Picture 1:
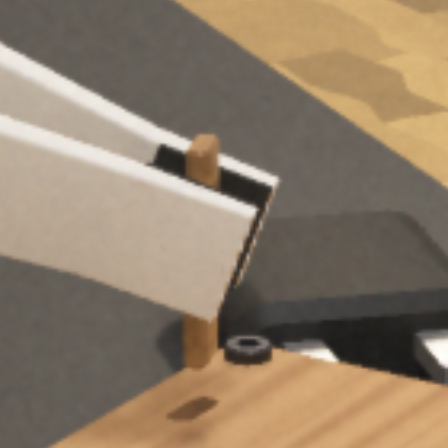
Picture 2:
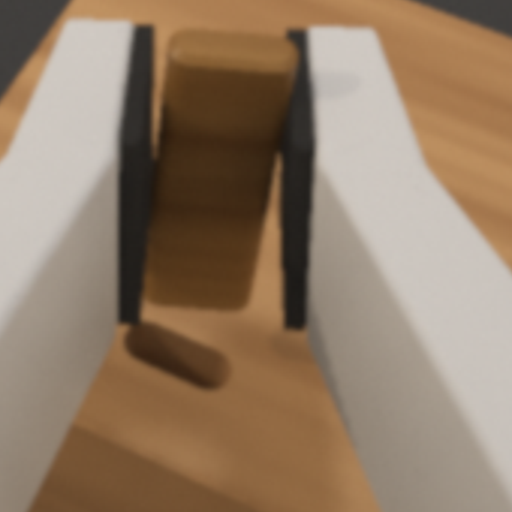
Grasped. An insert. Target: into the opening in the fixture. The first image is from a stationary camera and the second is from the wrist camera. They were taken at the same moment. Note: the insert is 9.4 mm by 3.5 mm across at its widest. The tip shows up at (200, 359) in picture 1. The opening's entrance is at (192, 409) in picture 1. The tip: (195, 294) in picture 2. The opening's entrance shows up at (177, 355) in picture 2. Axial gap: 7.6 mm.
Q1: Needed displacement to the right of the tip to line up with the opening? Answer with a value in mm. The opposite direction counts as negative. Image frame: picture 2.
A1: -0.5
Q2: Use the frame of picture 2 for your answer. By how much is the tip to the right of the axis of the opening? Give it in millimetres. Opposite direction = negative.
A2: +0.5
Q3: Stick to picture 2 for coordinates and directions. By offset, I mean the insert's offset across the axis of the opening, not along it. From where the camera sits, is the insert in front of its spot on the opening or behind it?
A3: behind
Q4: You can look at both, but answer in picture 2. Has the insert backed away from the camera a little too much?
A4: Yes
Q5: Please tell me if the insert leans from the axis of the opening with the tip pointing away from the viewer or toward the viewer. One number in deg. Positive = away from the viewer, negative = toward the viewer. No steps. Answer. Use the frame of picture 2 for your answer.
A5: +1.7
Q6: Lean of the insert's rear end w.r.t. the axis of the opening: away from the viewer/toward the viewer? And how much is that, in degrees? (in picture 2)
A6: Toward, 1.7°
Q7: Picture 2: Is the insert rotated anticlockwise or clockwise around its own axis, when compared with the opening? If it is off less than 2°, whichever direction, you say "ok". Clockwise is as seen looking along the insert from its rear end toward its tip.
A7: Anticlockwise
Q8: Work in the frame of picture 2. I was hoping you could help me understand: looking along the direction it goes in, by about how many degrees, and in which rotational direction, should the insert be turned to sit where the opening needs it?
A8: 20.9° clockwise
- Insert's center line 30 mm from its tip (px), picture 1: (202, 149)
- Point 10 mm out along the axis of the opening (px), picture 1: (195, 341)
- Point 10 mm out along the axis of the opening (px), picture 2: (190, 286)
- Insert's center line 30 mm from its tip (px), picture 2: (232, 54)
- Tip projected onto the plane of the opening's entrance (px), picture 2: (184, 346)
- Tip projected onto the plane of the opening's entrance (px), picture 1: (198, 411)
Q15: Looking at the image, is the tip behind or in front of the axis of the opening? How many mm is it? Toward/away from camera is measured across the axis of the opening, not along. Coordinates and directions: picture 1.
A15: In front, 0.8 mm
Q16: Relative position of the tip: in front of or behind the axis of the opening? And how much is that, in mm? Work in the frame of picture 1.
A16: In front, 0.8 mm
